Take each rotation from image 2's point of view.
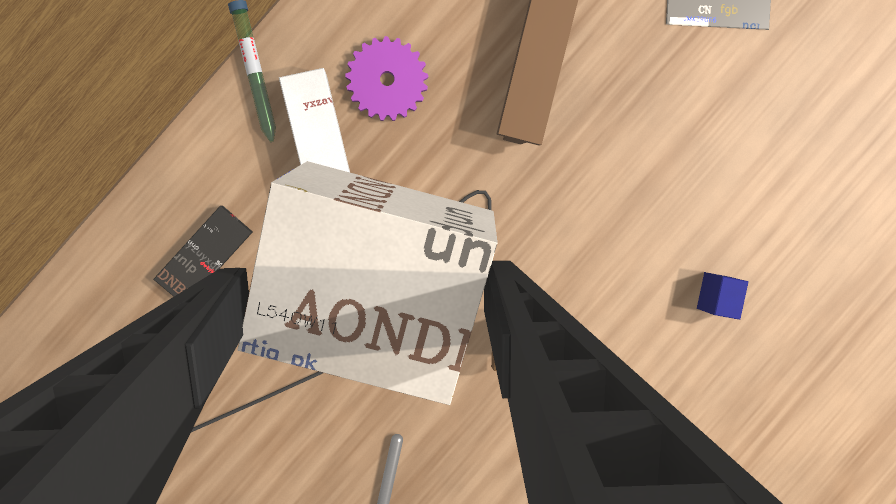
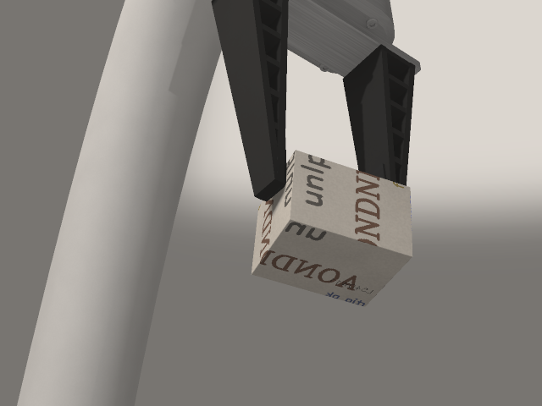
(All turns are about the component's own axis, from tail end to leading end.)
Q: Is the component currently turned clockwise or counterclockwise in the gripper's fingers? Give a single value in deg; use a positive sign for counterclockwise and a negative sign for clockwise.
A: 16
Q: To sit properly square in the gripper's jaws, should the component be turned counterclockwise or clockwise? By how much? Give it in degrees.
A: 16° clockwise
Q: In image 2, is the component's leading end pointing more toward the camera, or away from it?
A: Toward
